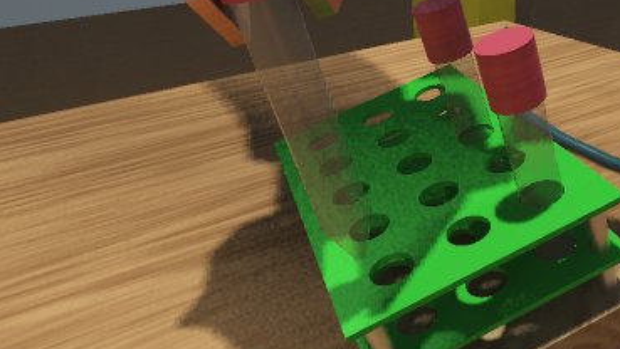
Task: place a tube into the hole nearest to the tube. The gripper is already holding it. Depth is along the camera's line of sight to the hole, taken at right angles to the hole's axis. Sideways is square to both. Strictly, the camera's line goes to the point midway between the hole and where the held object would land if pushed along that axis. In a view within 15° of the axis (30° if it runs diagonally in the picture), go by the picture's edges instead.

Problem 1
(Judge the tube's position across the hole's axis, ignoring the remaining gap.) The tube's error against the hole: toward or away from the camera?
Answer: Toward

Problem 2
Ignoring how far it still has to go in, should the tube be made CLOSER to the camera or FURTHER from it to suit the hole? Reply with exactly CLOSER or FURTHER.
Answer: FURTHER

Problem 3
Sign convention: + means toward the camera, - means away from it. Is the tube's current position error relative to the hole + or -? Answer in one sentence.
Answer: The error is +.

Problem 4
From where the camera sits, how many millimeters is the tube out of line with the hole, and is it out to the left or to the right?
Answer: 4.9 mm, to the left

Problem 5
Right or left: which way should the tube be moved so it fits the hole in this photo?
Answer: right

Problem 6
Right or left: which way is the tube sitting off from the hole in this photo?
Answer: left

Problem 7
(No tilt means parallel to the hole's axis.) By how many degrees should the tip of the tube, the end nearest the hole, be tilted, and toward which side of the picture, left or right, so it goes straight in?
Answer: 5° to the right

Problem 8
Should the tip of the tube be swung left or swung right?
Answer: It should be swung right.
